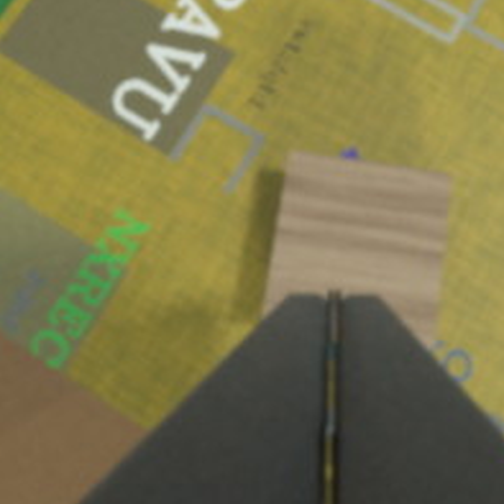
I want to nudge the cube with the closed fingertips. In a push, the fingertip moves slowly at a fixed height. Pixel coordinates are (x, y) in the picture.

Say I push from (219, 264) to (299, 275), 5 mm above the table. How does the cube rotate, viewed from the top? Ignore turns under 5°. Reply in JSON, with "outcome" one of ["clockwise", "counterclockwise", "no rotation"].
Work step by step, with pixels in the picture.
In the picture, it goes mostly right.
The center of mass is at (357, 250).
The push's line passes below the center of mass.
Pushing right, below the center of mass, turns it counterclockwise.
Answer: {"outcome": "counterclockwise"}
